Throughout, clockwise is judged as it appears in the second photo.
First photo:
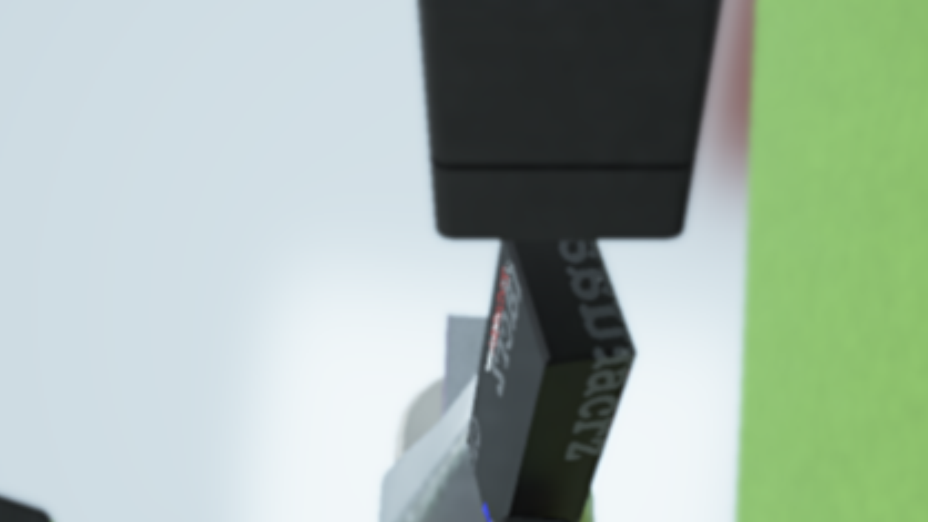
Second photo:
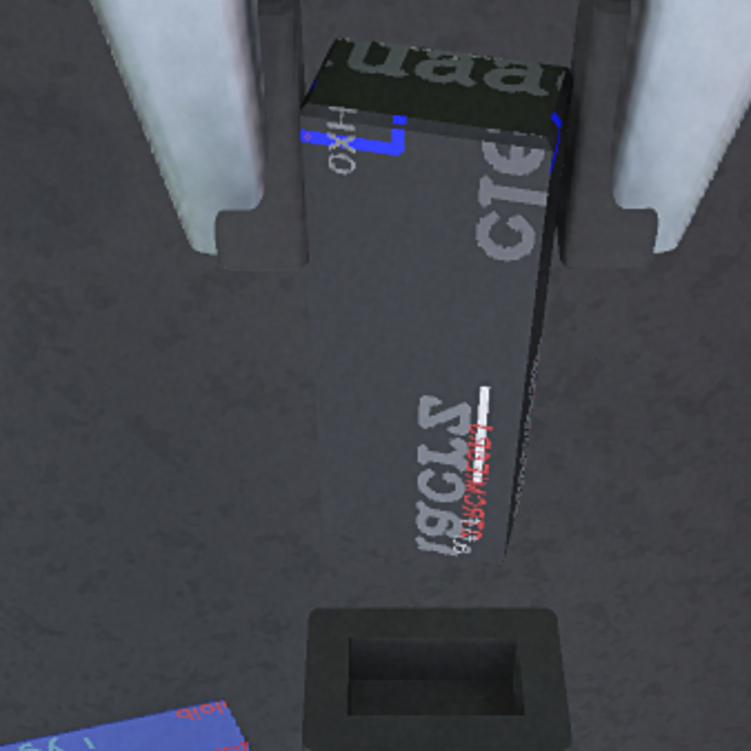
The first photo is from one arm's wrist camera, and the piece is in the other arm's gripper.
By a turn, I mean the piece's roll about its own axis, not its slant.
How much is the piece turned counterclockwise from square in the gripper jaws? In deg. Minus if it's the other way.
-14
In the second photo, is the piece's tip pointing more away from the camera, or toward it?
away
